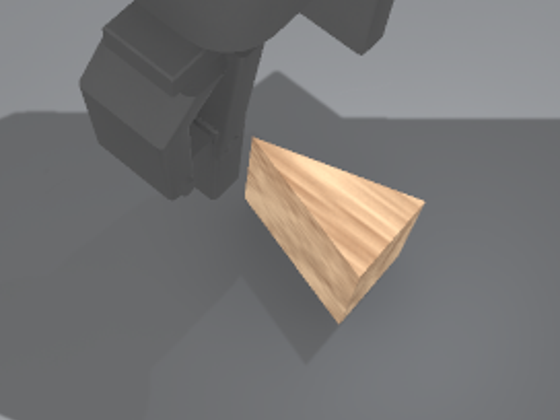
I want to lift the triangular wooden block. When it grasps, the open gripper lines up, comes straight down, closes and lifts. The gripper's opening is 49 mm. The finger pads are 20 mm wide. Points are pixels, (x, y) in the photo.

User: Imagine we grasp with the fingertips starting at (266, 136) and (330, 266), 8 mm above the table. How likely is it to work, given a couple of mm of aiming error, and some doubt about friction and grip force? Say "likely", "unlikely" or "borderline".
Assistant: unlikely
